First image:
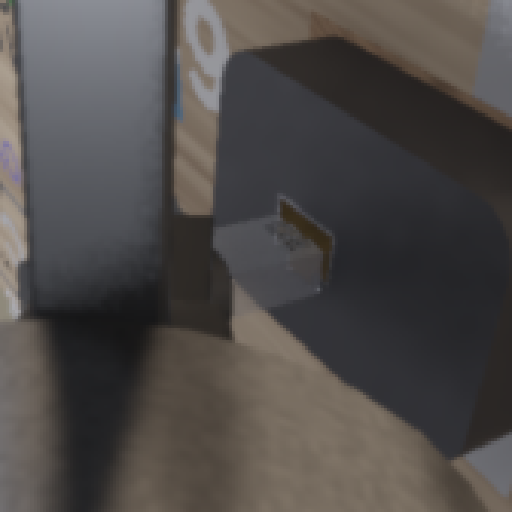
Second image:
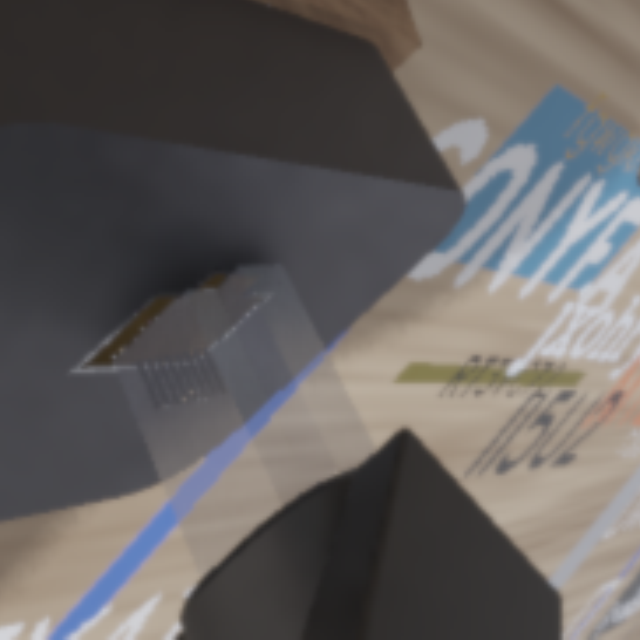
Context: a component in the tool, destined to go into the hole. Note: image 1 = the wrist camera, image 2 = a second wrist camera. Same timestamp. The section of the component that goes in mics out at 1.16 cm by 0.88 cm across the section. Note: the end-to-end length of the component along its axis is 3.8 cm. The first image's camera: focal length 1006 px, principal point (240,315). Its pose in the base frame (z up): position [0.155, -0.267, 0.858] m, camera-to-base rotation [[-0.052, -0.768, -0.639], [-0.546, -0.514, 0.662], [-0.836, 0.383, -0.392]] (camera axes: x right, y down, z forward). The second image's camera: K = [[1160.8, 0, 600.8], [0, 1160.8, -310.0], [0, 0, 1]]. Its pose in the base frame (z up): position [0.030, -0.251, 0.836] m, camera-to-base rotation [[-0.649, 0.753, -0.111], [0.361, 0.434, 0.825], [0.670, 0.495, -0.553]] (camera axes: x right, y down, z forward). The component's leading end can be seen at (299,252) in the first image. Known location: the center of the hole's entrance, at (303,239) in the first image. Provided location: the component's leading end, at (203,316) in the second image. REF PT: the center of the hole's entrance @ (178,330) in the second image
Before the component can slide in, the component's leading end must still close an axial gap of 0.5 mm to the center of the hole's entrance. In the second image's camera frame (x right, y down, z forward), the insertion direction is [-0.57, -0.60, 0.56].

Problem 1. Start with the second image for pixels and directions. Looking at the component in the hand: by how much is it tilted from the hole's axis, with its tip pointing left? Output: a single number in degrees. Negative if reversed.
2

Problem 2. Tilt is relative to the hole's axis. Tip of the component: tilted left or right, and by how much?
Left by 2°

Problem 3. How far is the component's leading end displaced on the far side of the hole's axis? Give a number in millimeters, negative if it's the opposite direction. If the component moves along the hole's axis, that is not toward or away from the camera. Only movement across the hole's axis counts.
-1.1

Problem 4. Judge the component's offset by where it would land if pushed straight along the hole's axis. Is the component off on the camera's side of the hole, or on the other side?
the camera's side

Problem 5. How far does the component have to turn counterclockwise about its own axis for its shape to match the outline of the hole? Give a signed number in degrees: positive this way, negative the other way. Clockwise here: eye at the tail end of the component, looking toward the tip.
-2

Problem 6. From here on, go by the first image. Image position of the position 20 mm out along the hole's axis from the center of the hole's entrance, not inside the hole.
(178,275)

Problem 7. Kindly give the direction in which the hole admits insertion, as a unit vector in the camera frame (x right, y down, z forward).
[0.83, -0.26, 0.48]

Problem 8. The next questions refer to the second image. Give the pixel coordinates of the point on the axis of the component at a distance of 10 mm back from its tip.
(265,451)

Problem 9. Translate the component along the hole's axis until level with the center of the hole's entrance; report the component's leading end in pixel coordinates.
(200,310)

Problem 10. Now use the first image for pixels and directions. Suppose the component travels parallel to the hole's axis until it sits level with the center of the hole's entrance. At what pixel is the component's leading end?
(302,252)

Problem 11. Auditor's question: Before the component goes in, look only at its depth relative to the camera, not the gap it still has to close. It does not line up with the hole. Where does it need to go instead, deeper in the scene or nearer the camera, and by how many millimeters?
Nearer the camera, 1.3 mm
